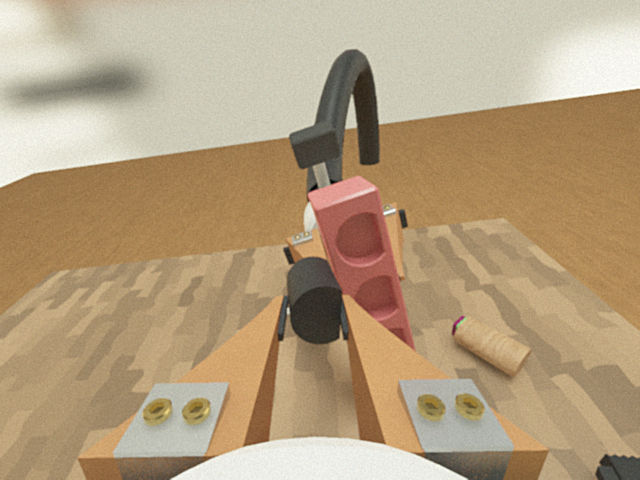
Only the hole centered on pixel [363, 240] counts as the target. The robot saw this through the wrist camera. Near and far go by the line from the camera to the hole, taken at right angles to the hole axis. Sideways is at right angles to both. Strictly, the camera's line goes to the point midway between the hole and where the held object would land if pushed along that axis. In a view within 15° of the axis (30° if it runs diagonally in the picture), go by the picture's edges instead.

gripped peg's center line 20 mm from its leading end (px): (317, 298)
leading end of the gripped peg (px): (312, 280)

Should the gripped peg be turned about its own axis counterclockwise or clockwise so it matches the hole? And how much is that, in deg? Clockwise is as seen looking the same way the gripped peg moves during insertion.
20° counterclockwise

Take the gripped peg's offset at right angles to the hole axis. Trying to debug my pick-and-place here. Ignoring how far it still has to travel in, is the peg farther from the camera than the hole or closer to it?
Farther

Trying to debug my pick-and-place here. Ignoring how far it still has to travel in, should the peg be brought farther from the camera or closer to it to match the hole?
Closer
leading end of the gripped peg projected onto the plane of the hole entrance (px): (309, 268)
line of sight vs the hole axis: 27°

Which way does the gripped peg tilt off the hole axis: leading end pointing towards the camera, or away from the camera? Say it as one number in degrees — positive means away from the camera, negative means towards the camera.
4

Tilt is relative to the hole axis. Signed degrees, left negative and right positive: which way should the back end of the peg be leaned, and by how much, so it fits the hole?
-2°

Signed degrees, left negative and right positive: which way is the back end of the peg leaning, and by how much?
+2°
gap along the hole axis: 13.6 mm
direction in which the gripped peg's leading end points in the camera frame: [-0.13, -0.30, 0.95]
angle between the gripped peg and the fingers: 8°

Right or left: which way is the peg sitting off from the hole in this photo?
left
